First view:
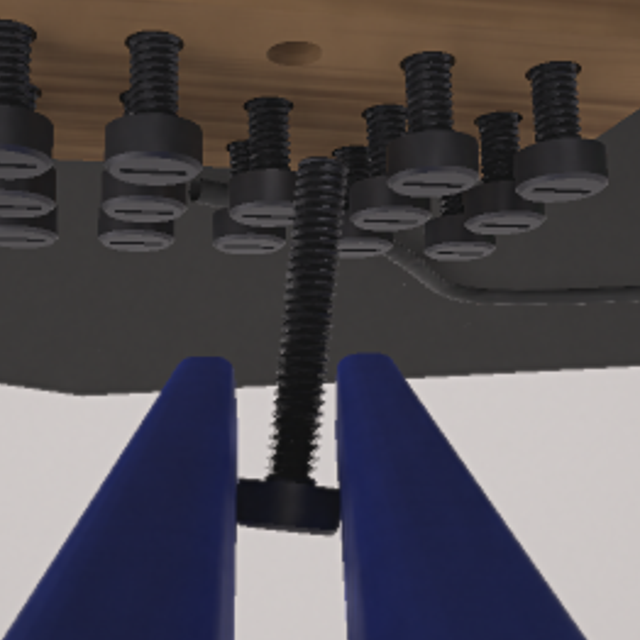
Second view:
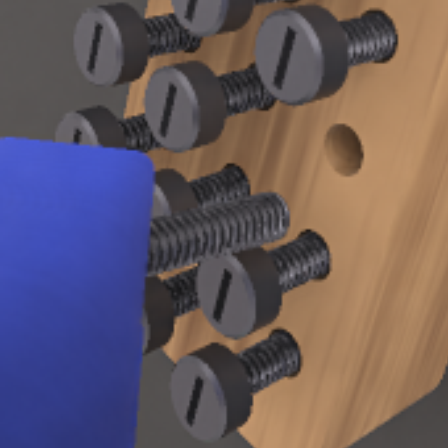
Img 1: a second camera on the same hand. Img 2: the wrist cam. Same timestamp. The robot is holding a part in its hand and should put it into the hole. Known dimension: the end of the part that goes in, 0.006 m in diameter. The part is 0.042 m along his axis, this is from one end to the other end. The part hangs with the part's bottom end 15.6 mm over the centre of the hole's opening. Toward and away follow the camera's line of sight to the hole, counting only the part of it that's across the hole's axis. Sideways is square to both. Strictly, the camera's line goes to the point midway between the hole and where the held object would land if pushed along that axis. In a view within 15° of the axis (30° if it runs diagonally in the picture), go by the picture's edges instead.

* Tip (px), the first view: [323, 164]
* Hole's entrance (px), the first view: [294, 53]
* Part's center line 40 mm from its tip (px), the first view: [287, 514]
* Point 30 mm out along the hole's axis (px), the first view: [300, 292]
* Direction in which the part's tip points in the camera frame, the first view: [0.11, -0.97, 0.21]
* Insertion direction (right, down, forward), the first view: [-0.02, -0.98, 0.19]
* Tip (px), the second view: [273, 215]
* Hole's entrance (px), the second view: [343, 149]
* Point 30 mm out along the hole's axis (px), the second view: [156, 215]
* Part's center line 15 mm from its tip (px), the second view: [175, 240]
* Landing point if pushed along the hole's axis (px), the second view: [362, 180]
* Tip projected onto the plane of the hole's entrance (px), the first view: [319, 39]
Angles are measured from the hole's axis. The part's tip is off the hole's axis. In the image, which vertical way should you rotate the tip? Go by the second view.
Up
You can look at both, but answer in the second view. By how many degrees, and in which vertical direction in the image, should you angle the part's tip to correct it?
5° up
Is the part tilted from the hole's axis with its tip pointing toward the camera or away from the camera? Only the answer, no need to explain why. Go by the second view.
Away
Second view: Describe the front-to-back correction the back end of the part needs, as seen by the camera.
Leaning away from the camera
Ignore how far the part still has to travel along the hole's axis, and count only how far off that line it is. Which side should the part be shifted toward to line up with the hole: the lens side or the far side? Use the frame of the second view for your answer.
the far side
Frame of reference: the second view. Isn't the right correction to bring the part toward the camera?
No
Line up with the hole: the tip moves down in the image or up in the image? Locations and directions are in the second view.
Up
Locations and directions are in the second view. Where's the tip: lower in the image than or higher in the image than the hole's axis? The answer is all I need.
Lower
